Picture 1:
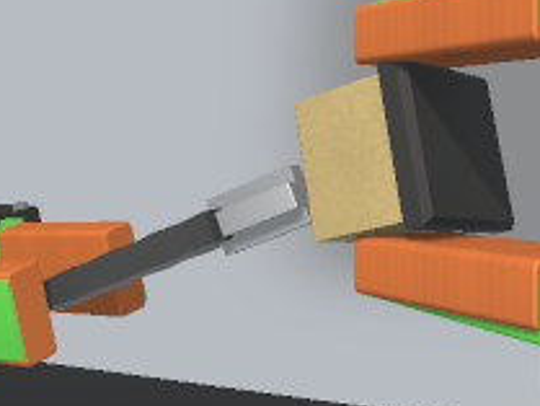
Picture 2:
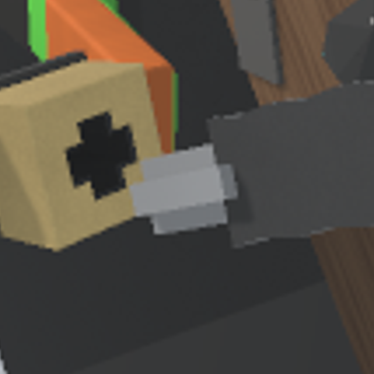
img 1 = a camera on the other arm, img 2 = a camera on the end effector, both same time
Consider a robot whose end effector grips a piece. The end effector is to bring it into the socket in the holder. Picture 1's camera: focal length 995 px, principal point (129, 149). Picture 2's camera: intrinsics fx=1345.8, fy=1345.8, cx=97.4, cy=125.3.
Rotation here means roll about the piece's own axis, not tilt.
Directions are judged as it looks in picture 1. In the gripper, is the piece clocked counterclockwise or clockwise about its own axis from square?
clockwise
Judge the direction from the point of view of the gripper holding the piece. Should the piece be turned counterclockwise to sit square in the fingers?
no
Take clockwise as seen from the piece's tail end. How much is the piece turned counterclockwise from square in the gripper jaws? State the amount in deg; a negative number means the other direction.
+7.3
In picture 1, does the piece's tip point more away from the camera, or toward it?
toward
